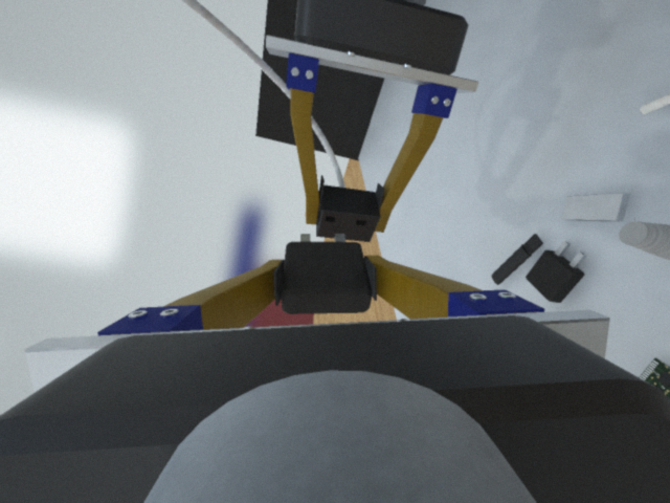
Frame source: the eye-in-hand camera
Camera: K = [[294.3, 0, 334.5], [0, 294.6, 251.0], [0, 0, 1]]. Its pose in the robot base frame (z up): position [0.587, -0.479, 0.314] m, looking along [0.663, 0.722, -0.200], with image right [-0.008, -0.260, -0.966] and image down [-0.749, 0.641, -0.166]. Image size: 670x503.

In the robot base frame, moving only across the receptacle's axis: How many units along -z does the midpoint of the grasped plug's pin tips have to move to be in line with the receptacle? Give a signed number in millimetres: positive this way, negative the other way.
+16.8

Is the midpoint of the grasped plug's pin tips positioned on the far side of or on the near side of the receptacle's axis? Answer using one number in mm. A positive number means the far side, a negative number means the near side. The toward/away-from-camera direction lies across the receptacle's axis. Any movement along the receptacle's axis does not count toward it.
-4.0

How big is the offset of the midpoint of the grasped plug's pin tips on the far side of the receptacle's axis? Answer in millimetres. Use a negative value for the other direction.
-4.0

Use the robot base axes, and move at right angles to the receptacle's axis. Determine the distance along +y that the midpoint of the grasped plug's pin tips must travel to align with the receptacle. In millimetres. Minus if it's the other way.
-1.1

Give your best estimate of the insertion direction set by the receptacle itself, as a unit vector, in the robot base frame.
[1.00, 0.00, 0.04]

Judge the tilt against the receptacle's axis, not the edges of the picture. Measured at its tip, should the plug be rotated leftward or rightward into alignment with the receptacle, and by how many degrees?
Rightward, 2°

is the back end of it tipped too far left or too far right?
right

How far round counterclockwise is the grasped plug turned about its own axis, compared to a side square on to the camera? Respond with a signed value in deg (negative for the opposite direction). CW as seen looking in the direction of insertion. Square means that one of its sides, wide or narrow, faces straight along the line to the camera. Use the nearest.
-5

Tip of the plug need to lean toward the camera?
Yes

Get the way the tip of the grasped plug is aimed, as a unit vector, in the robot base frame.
[0.98, 0.19, 0.01]

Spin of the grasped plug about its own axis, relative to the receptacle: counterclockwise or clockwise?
Counterclockwise

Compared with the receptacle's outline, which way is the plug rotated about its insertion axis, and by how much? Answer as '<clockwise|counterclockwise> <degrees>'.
counterclockwise 7

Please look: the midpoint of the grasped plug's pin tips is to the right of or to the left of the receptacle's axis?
Left
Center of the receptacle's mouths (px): (346, 221)
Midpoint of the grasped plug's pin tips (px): (322, 235)
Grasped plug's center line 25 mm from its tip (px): (324, 260)
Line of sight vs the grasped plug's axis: 35°
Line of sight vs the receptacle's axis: 43°
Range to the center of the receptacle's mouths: 20.7 cm
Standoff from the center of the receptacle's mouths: 16.8 mm
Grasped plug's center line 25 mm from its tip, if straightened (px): (323, 266)
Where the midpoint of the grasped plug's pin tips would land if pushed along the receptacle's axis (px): (322, 218)
